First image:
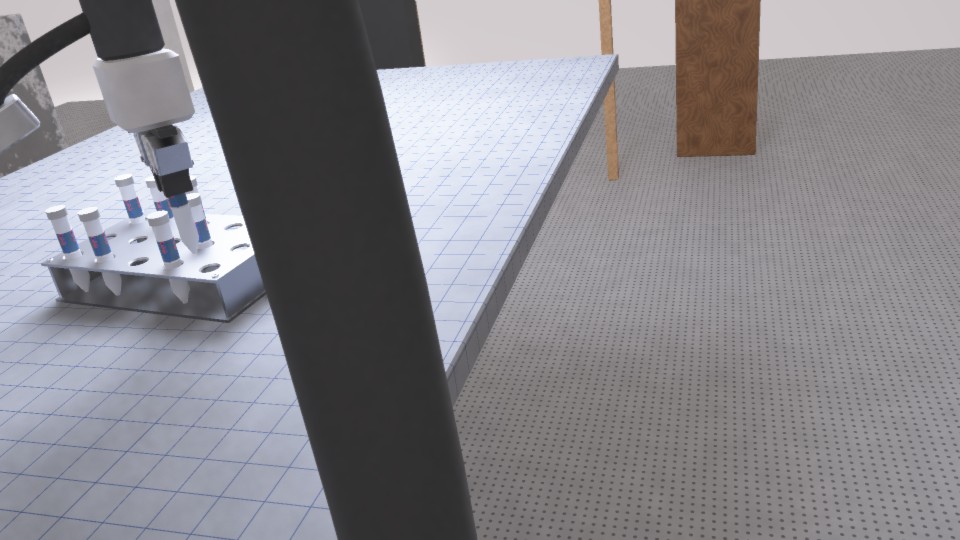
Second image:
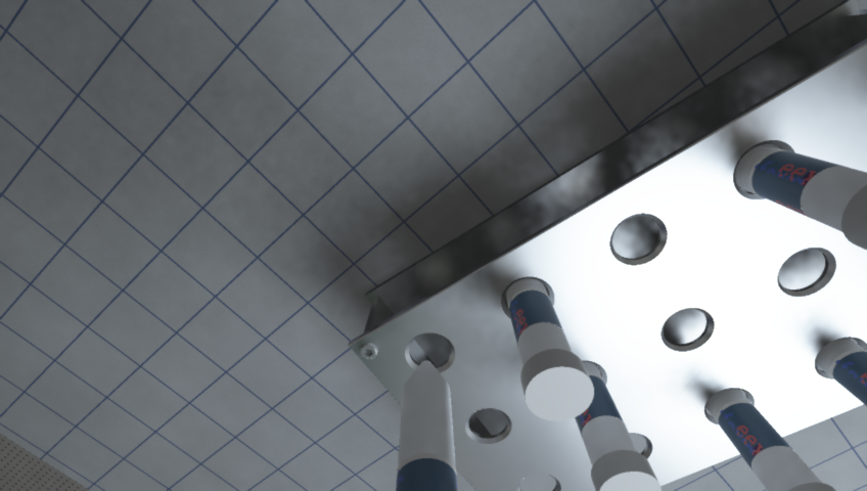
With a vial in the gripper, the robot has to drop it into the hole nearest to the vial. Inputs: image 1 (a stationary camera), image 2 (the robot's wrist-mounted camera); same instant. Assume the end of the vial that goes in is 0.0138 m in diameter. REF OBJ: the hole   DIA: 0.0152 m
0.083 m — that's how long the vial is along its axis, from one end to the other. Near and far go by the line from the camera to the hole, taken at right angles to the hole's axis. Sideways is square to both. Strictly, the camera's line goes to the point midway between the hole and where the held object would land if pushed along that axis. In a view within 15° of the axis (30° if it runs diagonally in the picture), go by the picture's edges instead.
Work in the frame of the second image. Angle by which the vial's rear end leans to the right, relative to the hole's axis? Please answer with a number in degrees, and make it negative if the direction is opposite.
3
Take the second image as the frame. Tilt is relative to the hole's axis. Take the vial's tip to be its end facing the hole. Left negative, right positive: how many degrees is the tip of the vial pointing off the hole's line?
-3°
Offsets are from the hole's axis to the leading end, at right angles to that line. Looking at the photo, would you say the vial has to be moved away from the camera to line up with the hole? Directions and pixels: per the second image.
Yes
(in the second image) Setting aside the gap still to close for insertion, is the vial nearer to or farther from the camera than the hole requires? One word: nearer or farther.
nearer
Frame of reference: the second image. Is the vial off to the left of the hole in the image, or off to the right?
It's off to the left.
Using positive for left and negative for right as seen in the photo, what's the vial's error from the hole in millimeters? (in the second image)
+1.0 mm
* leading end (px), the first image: (194, 253)
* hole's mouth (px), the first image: (209, 267)
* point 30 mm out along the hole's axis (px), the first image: (199, 234)
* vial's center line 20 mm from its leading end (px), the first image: (187, 230)
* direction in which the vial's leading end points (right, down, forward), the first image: [0.14, 0.90, 0.40]
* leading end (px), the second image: (426, 364)
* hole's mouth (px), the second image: (430, 354)
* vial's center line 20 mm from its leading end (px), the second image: (426, 410)
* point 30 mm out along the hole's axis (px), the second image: (426, 415)
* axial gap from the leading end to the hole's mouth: 16.6 mm
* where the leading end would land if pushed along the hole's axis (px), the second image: (428, 335)
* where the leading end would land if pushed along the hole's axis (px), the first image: (200, 271)
